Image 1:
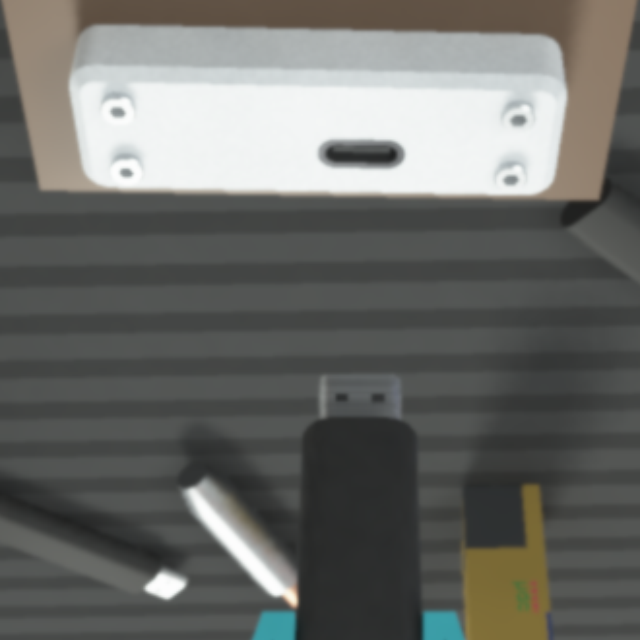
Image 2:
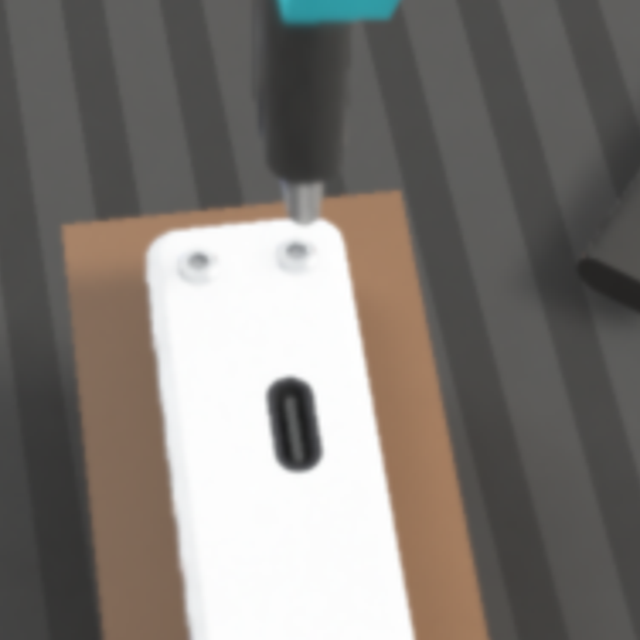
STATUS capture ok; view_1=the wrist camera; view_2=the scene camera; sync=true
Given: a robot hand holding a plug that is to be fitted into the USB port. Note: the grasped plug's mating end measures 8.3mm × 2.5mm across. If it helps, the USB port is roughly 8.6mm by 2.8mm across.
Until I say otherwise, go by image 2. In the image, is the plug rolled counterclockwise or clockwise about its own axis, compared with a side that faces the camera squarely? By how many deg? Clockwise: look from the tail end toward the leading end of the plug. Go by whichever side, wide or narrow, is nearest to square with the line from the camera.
Counterclockwise, 9°

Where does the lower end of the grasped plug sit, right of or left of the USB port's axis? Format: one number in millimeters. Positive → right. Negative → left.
0.0

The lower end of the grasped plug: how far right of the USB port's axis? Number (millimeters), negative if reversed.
0.0

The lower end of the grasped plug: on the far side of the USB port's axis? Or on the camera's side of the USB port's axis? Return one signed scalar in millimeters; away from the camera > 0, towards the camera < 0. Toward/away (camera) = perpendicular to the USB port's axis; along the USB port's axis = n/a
0.0

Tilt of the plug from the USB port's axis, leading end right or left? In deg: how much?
0°

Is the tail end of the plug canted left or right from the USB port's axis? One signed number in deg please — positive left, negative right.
0
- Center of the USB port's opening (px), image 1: (361, 154)
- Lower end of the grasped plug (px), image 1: (360, 380)
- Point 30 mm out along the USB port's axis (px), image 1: (360, 347)
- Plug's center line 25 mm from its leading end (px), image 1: (359, 590)
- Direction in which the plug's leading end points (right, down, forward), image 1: [-0.02, -0.77, 0.64]
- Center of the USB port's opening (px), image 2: (294, 424)
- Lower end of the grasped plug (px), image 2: (298, 186)
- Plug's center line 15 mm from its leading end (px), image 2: (300, 57)
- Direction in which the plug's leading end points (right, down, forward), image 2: [0.01, 0.53, 0.85]
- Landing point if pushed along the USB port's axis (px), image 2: (293, 424)
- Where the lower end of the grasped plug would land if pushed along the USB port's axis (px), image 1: (361, 153)
